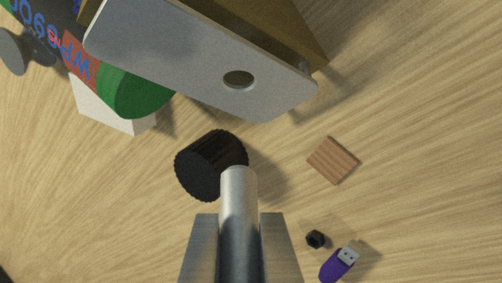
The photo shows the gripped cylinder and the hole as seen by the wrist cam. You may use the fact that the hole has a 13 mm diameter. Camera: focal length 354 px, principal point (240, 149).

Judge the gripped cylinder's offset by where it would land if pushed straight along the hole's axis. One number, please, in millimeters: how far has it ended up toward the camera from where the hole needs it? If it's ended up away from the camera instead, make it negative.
+15.7 mm
